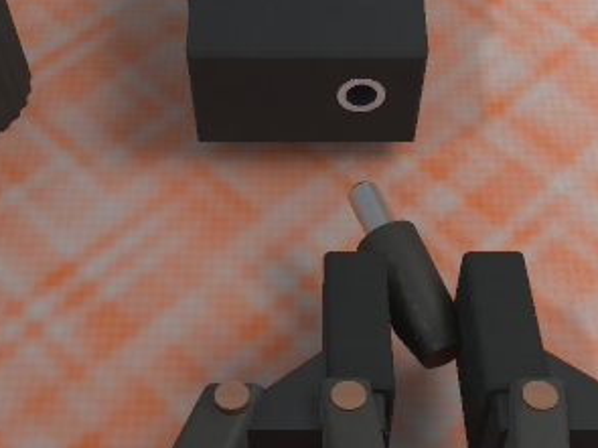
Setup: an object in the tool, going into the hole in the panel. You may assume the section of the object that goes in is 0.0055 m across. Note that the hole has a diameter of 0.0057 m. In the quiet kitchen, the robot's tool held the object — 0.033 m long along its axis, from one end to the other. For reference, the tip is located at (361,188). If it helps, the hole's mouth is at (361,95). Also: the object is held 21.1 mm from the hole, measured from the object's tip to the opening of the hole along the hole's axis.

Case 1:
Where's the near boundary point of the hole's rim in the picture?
(360,84)
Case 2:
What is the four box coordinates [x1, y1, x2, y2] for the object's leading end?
[350, 181, 371, 196]
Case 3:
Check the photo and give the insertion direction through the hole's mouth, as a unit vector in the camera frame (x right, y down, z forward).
[0.00, -0.87, 0.50]
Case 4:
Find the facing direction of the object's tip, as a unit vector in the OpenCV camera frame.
[-0.34, -0.82, 0.46]
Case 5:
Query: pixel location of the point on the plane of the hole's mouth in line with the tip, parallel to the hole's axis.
(357,93)
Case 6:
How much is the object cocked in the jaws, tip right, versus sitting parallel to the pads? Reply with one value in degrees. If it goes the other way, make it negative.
-20
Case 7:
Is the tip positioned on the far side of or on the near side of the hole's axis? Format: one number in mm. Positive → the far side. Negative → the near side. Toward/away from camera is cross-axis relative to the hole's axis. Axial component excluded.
-0.6
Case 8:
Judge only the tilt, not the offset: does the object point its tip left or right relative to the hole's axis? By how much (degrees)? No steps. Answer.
left, 20°
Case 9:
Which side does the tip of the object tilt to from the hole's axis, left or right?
left
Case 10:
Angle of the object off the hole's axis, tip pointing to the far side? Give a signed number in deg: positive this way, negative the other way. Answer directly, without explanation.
-2
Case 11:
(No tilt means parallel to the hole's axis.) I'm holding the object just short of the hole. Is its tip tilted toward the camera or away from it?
Toward the camera.
